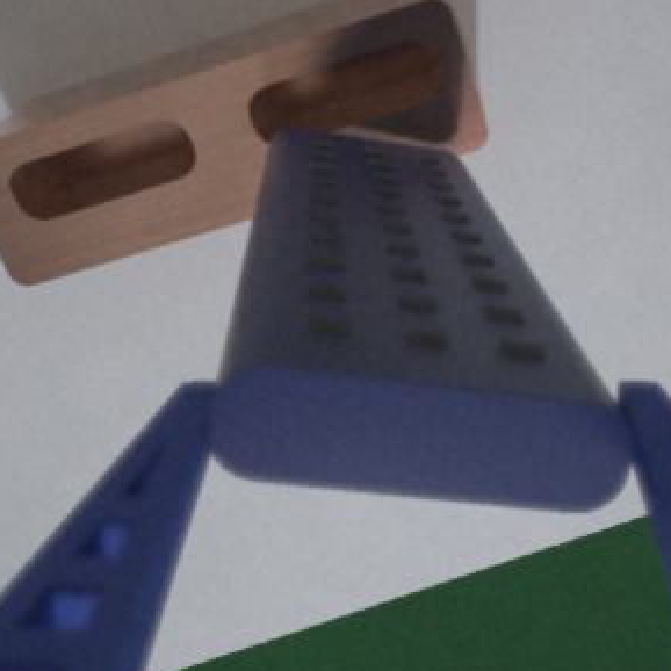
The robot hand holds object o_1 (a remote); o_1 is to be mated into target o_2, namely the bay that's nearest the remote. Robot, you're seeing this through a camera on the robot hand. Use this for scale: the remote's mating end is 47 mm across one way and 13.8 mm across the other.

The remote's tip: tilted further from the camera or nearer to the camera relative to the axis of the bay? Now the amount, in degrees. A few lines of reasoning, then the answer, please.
If it were straight, the remote would be seen about 19° from end-on
It's seen about 13° from end-on
Its tail end leans 19 - 13 = 6° nearer to the camera, so its tip points further from the camera
Answer: 6° further
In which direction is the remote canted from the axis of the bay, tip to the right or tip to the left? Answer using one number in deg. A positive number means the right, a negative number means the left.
-4
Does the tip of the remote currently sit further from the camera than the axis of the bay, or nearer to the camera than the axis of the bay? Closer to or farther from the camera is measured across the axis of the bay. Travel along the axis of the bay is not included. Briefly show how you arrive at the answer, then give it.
Tip at [366, 167], bay at [345, 94]
Gap along the axis ≈ 16.3 mm
Pushed straight in, it lands at [369, 146]
Its miss has a component of 45.5 px further from the camera
Scale that way ≈ 3.85 px/mm
Offset = 45.5 / 3.85 = 11.8 mm
Answer: Further
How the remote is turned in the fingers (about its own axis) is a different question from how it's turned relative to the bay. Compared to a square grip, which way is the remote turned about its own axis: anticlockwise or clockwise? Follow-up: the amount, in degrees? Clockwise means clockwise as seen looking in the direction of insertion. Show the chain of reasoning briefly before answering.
Across its tip, its midline runs from [267, 152] to [463, 181]
Square in the fingers, that would run from [267, 169] to [464, 164]
So it's rolled about 10° clockwise
Answer: 10° clockwise
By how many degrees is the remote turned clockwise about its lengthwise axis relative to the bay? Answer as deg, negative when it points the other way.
28
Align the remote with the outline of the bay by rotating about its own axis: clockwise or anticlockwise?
Anticlockwise
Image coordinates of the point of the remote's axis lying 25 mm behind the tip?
[372, 192]
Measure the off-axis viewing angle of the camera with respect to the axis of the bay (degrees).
15
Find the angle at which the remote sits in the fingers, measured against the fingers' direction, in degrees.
8
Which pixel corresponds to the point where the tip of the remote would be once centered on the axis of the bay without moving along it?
[340, 112]
